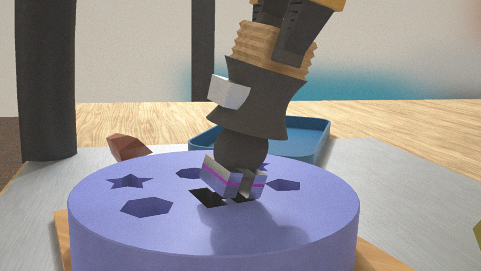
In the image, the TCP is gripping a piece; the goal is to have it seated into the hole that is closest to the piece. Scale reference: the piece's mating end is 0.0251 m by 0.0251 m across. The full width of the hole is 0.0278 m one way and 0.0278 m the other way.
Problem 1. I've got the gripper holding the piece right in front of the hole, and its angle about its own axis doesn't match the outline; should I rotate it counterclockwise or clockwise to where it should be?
Rotate it 8° clockwise.
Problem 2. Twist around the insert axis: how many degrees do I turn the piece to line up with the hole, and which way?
8°, clockwise
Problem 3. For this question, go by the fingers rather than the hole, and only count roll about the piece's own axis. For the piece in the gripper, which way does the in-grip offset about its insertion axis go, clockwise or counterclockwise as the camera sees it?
counterclockwise
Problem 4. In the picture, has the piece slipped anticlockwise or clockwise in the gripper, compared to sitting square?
anticlockwise
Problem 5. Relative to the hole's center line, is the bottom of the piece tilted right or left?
left
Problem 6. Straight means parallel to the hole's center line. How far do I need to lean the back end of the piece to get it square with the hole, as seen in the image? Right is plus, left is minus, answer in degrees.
-16°
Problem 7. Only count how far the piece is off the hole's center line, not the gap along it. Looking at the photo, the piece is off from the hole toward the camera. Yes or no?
Yes
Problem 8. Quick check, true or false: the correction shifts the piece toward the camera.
False
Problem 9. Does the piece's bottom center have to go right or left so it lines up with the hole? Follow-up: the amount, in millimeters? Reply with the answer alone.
left, 4.1 mm
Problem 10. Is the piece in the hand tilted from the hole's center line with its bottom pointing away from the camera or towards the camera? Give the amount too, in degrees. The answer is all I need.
towards, 1 degree
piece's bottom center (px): (228, 188)
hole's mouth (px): (221, 194)
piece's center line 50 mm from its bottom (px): (257, 100)
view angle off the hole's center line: 69 degrees
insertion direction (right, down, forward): [-0.03, 0.97, 0.22]
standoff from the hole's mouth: 5.3 mm
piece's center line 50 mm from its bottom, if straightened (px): (230, 96)
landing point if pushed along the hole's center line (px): (228, 197)
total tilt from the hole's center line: 16 degrees
